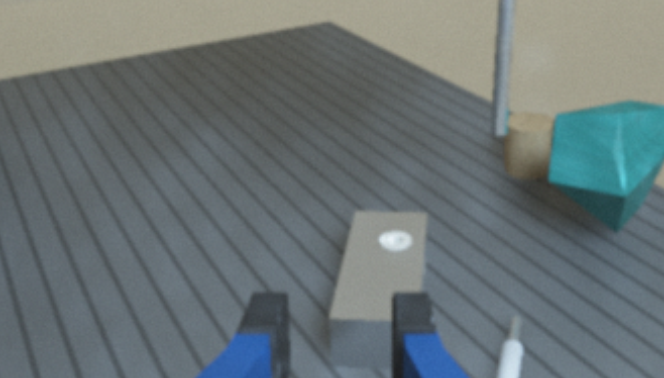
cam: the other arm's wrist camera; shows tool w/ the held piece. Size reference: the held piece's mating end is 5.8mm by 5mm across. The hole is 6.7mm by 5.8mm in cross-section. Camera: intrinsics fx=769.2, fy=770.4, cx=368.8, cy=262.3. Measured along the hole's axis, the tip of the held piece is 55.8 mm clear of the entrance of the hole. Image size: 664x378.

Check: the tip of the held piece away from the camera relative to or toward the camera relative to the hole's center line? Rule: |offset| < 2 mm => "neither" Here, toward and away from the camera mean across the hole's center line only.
toward
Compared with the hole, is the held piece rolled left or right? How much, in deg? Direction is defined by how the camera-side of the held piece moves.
Unclear from this view: probably between 6° left and 50° right. I'd look again from closer, or from another side.
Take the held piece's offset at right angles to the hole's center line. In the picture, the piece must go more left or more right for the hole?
More left
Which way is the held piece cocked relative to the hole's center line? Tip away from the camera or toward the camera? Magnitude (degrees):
toward, 4°
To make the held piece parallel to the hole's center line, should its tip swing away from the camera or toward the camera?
away
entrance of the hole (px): x=395, y=239
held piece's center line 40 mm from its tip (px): x=506, y=14
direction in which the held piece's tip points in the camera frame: [0.02, 0.88, 0.48]
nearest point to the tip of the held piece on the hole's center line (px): x=393, y=110
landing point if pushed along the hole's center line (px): x=490, y=269
